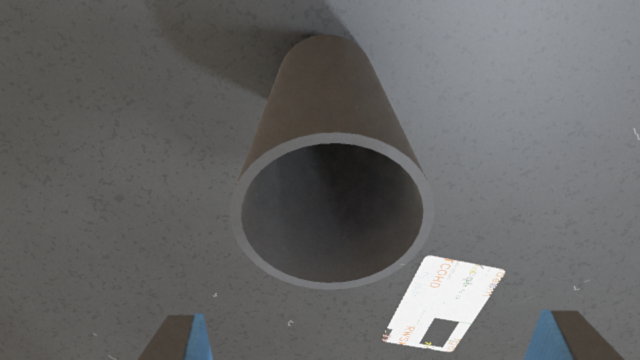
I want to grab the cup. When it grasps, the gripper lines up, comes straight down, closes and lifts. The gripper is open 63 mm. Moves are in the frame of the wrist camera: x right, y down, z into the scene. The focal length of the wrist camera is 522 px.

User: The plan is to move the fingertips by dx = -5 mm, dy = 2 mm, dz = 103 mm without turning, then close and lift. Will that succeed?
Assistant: No
